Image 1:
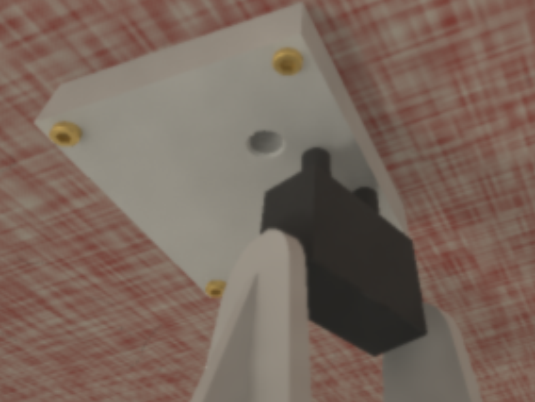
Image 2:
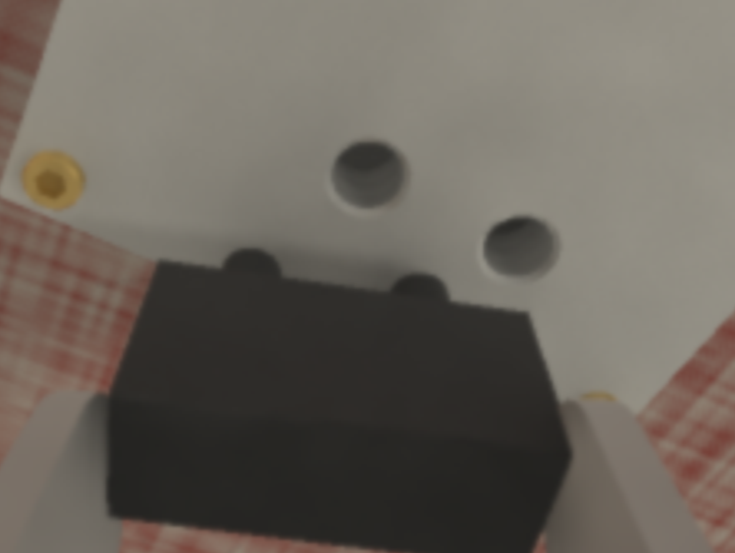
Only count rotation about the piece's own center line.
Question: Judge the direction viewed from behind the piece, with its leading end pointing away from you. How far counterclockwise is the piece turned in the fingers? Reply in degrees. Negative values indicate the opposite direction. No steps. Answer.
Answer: -8.7
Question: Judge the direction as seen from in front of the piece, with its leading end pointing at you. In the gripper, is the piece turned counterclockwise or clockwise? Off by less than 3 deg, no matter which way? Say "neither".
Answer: counterclockwise
